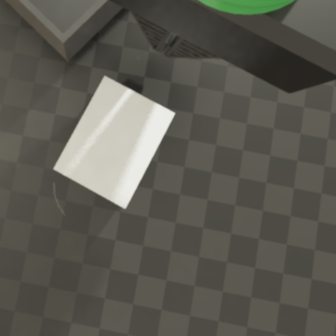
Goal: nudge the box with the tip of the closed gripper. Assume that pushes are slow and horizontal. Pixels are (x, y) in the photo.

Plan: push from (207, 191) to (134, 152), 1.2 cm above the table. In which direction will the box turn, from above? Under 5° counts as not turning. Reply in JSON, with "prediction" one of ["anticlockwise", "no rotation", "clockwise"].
{"prediction": "no rotation"}

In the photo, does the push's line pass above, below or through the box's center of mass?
Through it
